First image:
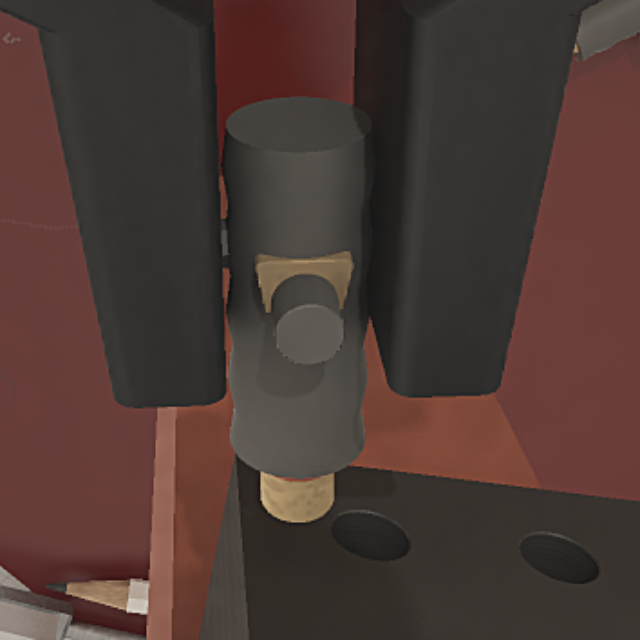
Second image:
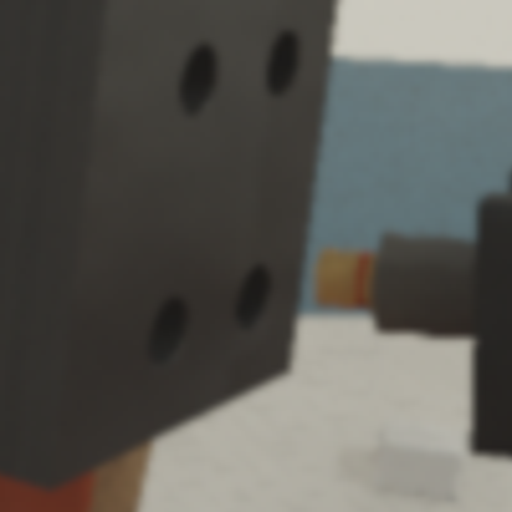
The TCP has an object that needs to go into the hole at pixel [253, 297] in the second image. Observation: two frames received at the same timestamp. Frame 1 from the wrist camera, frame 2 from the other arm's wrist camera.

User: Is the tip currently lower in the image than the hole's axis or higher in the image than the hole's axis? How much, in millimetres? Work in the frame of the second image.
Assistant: higher, 3 mm

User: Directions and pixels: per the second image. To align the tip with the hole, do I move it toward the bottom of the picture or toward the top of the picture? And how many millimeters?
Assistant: down, 3 mm

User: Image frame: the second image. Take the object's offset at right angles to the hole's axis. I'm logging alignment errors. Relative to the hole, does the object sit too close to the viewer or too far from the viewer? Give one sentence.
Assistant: It sits too far from the viewer.

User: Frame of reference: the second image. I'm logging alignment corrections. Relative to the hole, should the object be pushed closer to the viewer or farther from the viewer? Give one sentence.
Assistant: It should be pushed closer to the viewer.

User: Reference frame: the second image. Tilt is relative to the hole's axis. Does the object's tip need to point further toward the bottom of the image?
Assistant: No

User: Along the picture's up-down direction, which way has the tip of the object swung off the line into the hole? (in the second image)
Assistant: Downward

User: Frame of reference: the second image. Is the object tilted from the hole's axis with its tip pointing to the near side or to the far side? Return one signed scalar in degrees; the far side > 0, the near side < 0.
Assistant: -9

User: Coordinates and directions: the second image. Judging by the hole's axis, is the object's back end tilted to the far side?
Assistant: yes
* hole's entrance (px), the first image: (370, 534)
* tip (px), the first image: (297, 498)
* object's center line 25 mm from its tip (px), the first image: (298, 166)
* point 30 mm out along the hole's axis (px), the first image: (474, 134)
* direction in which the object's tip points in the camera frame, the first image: [0.03, 0.87, 0.49]
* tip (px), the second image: (321, 277)
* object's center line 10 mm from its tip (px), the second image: (434, 287)
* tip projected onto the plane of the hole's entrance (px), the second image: (288, 268)
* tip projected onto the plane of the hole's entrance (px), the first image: (288, 537)
